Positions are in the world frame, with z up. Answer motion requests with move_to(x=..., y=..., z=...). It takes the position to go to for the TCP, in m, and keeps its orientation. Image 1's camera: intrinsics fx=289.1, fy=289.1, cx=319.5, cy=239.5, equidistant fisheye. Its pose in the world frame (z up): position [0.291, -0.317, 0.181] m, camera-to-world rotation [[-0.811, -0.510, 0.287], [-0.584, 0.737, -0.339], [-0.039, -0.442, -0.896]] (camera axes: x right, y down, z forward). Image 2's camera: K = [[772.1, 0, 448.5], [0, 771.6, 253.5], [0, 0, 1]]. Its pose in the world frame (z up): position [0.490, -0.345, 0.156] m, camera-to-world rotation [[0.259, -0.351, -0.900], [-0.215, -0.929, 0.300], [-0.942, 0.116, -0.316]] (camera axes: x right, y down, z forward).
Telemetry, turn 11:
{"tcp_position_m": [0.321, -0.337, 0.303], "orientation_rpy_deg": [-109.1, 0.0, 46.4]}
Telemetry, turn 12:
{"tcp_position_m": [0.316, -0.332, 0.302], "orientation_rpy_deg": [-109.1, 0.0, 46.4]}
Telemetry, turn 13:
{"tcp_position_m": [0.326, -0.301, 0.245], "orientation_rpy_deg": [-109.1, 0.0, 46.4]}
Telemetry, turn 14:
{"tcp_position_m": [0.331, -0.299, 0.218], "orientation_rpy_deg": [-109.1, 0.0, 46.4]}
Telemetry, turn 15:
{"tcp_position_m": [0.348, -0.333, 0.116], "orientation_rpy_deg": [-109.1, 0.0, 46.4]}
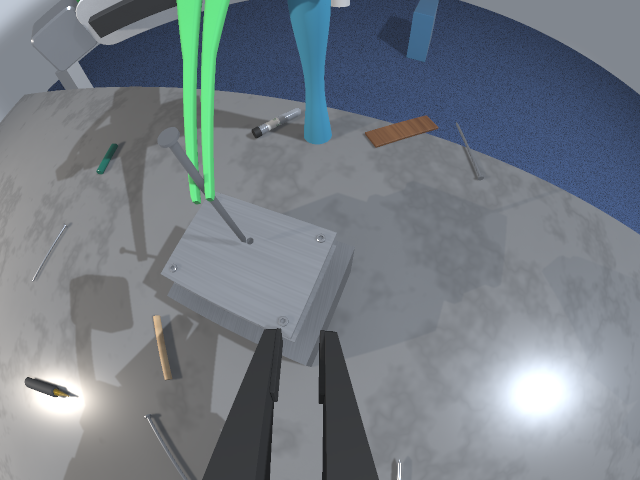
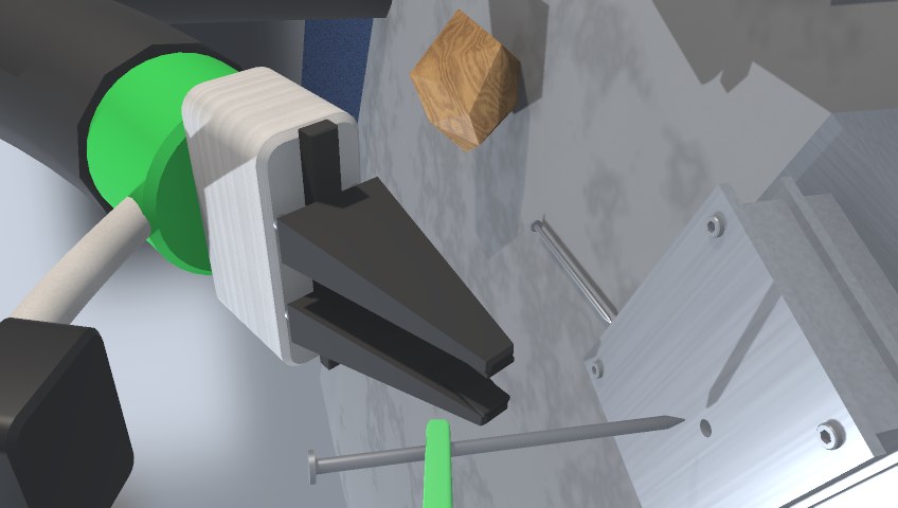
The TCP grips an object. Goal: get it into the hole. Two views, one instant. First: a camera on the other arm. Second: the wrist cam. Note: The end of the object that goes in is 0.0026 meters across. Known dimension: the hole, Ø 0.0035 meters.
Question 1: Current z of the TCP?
0.116

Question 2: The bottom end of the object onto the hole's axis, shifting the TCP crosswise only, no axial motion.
move_to(x=0.349, y=-0.335, z=0.116)

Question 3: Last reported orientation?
[-109.1, 0.0, 46.4]
